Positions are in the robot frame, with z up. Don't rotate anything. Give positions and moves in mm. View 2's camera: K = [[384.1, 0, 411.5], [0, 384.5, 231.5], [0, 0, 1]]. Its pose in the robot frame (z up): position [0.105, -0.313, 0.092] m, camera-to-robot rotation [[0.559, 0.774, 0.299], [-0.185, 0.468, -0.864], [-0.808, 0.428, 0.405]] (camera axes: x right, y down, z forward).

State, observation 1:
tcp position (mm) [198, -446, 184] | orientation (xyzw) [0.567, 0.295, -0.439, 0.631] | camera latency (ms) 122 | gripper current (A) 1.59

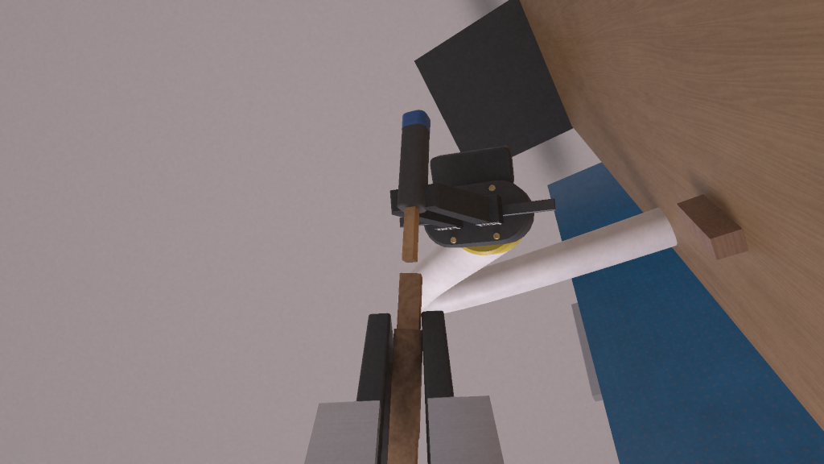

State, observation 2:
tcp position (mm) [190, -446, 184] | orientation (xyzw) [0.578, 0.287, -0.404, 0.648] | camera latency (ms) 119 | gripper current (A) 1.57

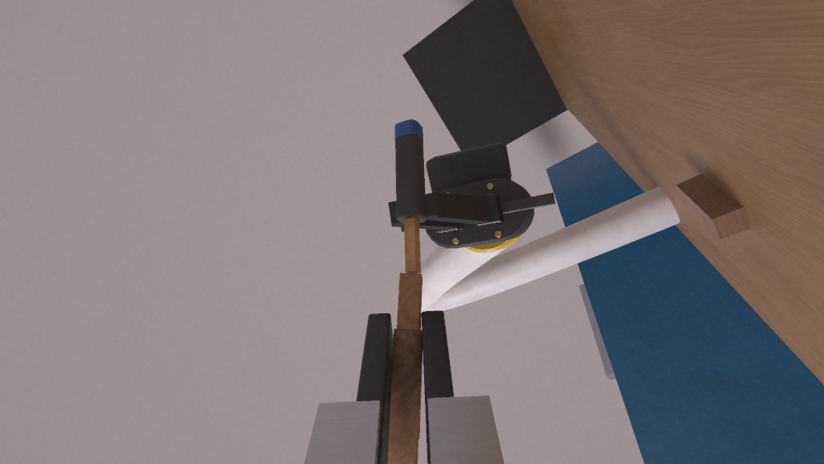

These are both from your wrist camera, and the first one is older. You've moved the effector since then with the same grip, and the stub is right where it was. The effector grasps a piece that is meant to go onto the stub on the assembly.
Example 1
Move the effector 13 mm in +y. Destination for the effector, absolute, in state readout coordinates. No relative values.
[190, -433, 184]
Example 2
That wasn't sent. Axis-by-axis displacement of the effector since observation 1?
[-8, 0, 0]
